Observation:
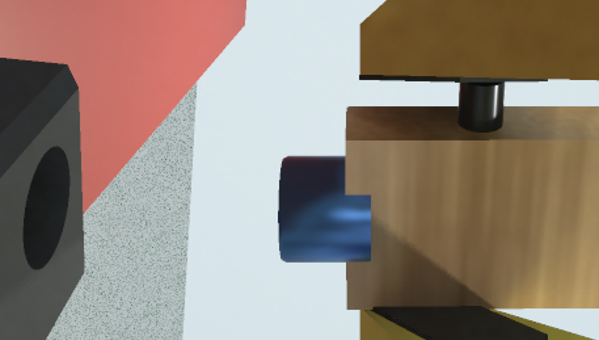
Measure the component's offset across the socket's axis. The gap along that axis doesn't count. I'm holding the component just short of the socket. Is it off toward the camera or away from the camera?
It's off away from the camera.
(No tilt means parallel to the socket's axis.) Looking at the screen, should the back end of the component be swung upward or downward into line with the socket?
downward
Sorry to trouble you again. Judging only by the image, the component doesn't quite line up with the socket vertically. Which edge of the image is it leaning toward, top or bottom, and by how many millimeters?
Top, 2 mm
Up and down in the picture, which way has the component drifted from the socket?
Up
